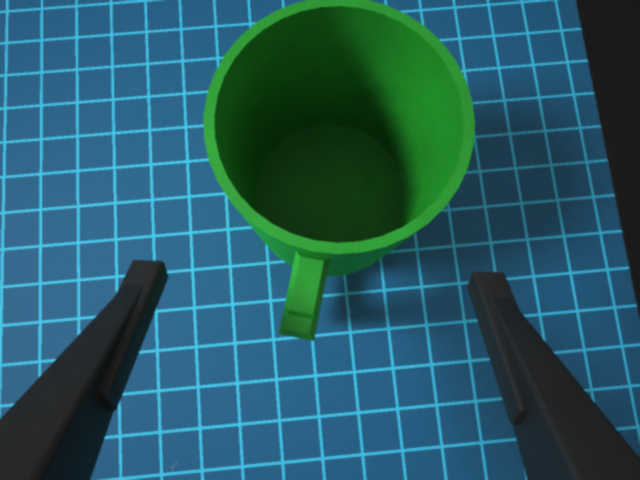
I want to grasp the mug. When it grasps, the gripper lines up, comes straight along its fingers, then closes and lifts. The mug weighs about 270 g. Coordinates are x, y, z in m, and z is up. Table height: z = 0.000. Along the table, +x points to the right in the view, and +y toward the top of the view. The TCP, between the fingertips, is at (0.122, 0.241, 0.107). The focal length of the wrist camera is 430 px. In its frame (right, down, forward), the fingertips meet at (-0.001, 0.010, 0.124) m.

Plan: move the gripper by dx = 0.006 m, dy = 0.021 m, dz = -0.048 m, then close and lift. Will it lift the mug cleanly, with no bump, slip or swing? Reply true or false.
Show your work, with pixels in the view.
Open fingertips: (226, 227) and (441, 234)
Their height above the table: 0.060 m
Way in: clear.
The fingers overlap it by 0.046 m from their tips.
Width at the pads: 0.066 m
Once gripped, the pads press on it head-on.
Weight: about 270 g
Center of mass: (330, 185)
The pads can hold that.
Answer: true

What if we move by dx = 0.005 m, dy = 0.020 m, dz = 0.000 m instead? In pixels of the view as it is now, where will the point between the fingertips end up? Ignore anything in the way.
(335, 207)

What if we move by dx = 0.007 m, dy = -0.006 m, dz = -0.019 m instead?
(338, 295)

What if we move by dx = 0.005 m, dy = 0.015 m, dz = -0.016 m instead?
(334, 232)

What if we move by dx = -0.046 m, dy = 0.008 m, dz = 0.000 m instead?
(159, 246)
